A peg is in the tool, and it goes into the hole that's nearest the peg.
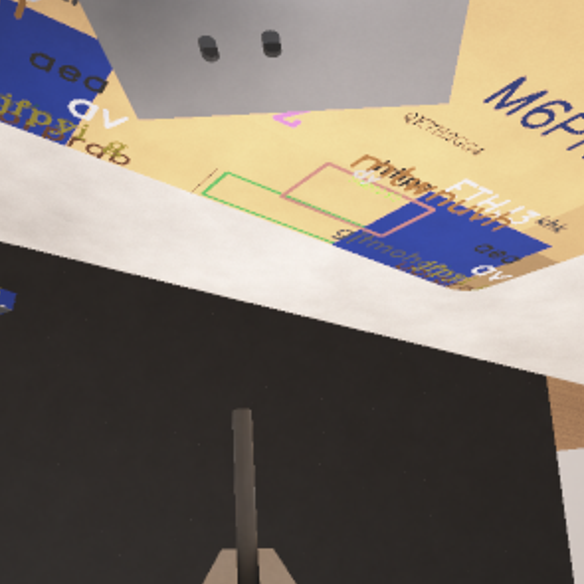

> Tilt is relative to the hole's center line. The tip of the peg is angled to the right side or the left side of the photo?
It is angled to the left side.

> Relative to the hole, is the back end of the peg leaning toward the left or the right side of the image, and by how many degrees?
Toward the right side, 6.7 degrees

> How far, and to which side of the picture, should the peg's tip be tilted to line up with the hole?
6.7° to the right
